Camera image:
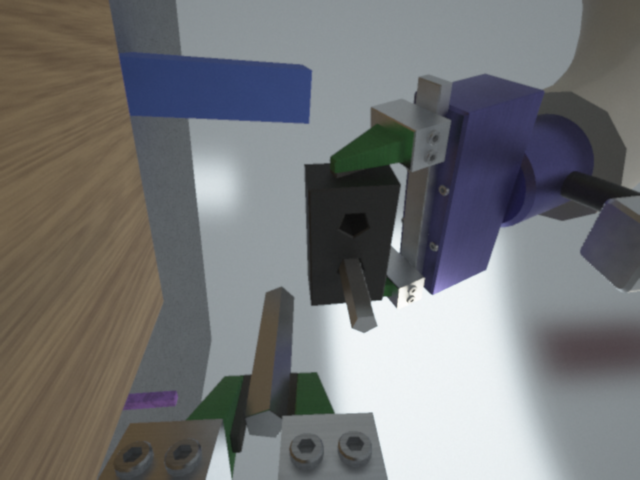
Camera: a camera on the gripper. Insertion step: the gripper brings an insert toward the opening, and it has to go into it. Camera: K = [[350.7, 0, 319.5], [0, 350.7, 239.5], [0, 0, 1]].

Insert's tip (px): (279, 298)
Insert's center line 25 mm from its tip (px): (273, 347)
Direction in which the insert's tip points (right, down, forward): [-0.04, -0.45, 0.89]
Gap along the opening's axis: 26 mm
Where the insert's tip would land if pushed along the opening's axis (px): (278, 252)
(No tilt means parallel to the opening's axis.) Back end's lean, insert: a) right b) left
b
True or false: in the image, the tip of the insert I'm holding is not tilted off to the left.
True
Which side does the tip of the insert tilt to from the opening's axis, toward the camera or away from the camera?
Away
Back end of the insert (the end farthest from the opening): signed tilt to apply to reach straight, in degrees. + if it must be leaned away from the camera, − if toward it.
11.6°
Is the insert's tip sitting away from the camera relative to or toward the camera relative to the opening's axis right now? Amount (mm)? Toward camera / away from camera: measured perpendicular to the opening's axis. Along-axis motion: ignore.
Away, 9 mm
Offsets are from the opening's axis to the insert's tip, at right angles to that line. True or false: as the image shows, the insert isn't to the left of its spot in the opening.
False
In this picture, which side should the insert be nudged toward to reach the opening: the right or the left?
It should be nudged toward the right.
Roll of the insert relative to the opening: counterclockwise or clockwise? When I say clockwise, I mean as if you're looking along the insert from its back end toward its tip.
Counterclockwise
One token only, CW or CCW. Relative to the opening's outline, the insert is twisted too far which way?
CCW
